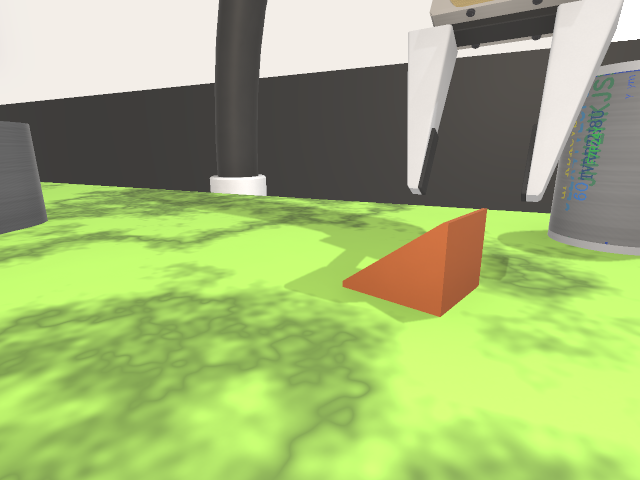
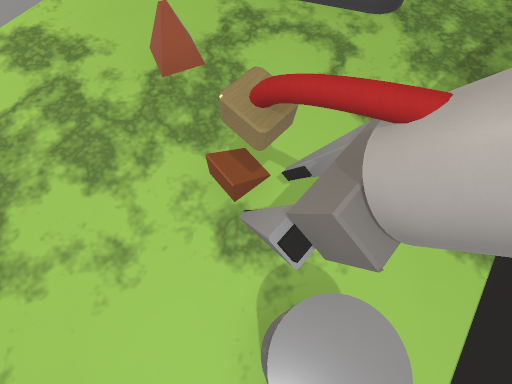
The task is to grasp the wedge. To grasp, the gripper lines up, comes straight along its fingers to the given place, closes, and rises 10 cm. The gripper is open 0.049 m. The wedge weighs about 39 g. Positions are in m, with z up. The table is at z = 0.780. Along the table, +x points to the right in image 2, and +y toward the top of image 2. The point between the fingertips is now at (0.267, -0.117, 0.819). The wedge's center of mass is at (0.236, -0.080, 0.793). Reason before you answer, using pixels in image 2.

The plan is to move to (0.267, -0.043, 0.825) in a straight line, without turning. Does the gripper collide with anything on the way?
Path of the gripper's tip: (267, 195) to (266, 123)
Height above the table: 0.039 m to 0.045 m
Nothing is in the way.
Answer: No
